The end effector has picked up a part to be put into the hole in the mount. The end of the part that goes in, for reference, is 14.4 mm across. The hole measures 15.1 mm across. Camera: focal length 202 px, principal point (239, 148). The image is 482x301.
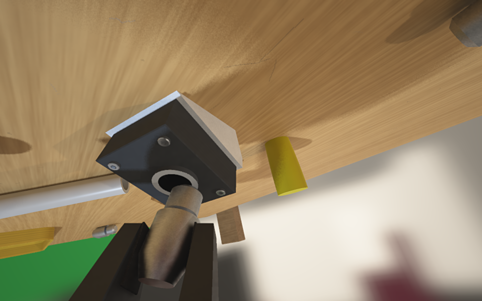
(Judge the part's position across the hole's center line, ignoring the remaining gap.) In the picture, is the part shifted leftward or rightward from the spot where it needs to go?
It's shifted rightward.
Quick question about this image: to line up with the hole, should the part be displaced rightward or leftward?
It should be displaced leftward.
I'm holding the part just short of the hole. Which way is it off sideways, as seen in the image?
Right.
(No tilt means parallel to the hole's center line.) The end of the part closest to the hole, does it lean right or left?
It leans right.
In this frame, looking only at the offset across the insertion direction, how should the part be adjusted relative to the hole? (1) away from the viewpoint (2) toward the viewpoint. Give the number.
2
